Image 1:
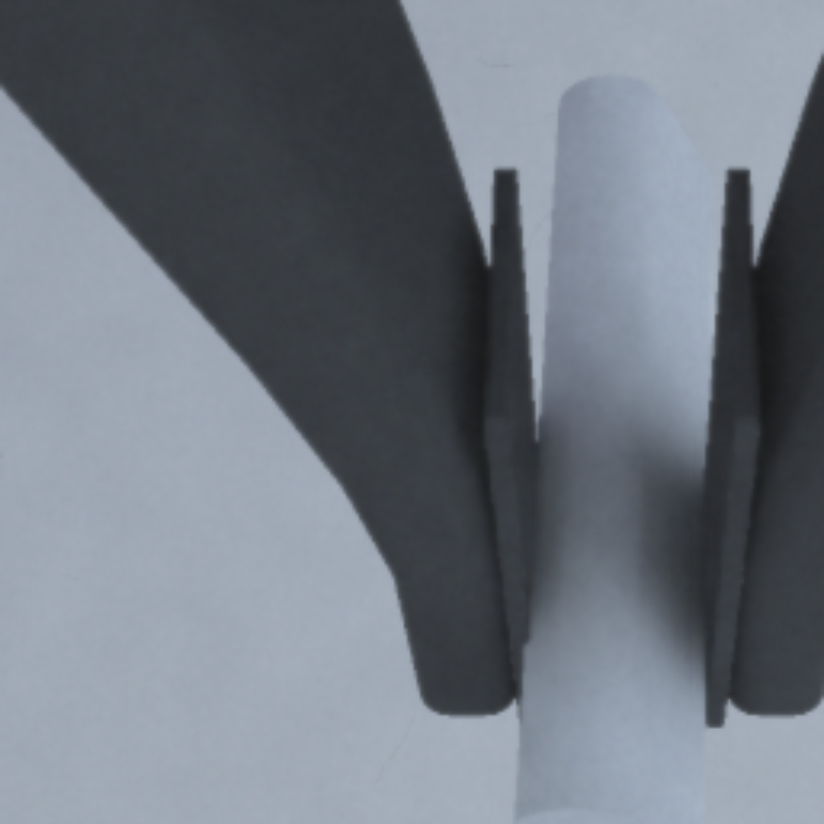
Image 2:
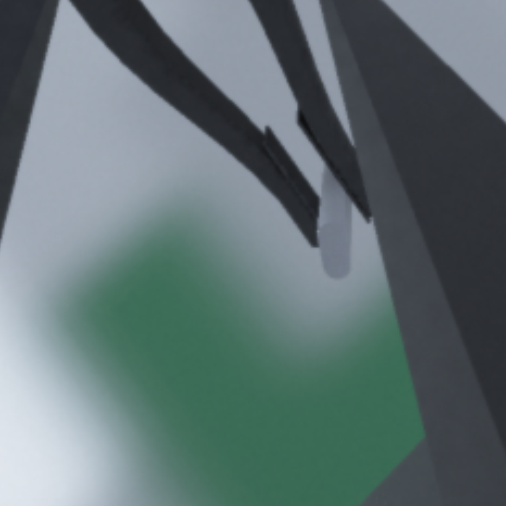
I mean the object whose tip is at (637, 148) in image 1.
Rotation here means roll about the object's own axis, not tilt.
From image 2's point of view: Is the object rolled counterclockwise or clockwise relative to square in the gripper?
Clockwise

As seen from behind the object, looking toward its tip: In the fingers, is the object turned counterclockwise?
Yes

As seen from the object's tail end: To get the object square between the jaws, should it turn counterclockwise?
No

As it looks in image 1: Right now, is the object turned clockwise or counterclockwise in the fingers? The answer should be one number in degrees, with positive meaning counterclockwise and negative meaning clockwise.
24
